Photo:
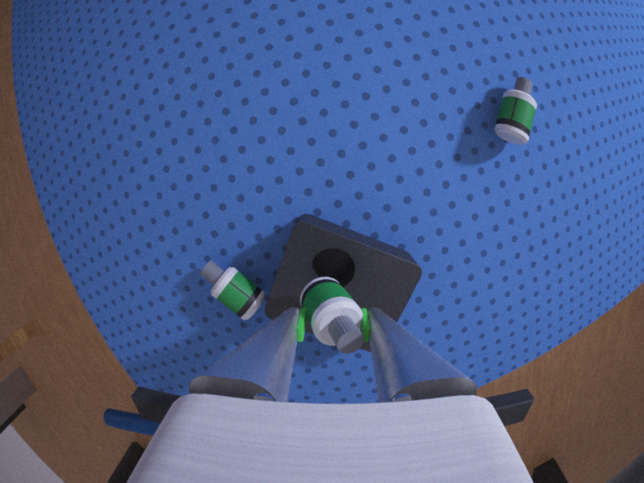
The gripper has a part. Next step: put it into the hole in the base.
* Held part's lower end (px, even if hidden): (321, 296)
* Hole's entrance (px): (332, 269)
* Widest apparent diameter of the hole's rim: 44 px
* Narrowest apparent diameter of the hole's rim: 41 px
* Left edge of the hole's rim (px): (310, 268)
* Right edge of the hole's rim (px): (354, 270)
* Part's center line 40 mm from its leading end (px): (349, 340)
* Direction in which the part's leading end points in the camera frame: [-0.28, -0.28, 0.92]
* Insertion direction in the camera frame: [0.04, -0.26, 0.96]
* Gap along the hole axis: 14 mm
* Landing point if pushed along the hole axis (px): (322, 285)
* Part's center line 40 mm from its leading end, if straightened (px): (316, 340)
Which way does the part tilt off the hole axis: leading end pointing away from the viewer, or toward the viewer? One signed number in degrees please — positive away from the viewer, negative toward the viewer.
-1
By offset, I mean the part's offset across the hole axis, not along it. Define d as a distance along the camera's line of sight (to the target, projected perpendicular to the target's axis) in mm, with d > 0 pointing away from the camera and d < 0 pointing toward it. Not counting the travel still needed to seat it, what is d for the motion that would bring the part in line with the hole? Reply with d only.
-10
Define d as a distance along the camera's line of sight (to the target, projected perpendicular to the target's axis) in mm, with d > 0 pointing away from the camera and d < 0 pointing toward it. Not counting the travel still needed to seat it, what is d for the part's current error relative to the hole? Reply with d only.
10
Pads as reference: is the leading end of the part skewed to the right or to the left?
Left
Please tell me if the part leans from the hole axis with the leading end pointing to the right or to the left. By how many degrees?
Left, 19 degrees
